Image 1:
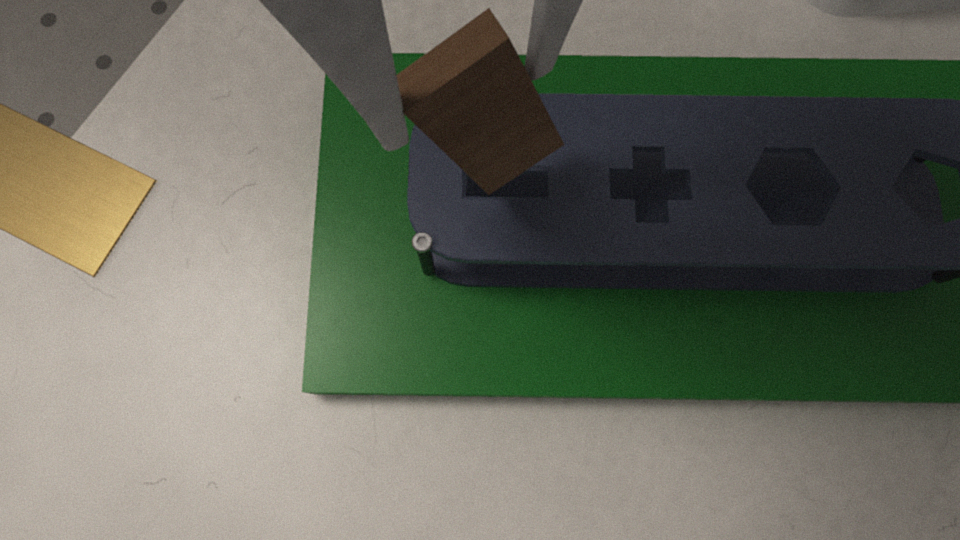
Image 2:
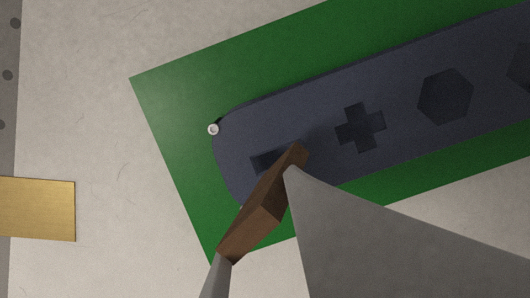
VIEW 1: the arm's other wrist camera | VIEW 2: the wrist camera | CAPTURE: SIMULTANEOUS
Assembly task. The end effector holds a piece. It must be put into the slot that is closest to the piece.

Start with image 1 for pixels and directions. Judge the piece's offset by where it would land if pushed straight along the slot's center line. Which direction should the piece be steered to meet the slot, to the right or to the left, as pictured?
It should be steered to the left.

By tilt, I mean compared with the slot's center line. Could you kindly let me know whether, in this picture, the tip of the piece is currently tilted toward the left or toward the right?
The tip is tilted toward the right.

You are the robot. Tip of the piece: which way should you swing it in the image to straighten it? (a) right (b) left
b

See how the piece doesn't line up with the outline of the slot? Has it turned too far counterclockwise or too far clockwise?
counterclockwise

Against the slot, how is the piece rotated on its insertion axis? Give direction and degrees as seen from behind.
Anticlockwise 29°

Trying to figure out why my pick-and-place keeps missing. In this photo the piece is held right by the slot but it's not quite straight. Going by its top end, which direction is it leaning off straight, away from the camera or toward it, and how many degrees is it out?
Toward the camera, 7°

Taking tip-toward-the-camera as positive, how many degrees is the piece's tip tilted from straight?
-7 degrees

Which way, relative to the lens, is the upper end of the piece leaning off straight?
Toward the lens
